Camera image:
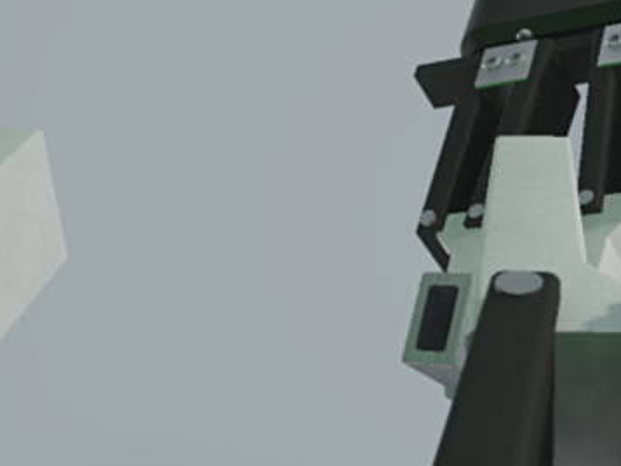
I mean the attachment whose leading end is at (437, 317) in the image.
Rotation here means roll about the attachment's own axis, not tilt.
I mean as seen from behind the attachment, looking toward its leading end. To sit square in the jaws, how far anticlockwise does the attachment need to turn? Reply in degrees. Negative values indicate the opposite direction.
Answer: -8
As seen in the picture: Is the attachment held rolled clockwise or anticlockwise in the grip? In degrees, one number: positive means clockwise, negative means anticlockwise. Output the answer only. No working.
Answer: 8
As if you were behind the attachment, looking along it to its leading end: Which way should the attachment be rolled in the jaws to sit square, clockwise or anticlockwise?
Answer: Clockwise
